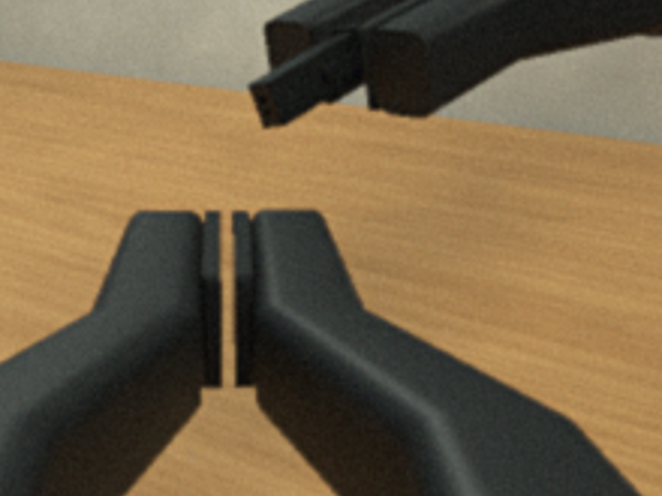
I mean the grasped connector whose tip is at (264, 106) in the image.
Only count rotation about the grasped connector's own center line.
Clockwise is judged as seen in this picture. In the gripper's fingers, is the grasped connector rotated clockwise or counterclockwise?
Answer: Counterclockwise
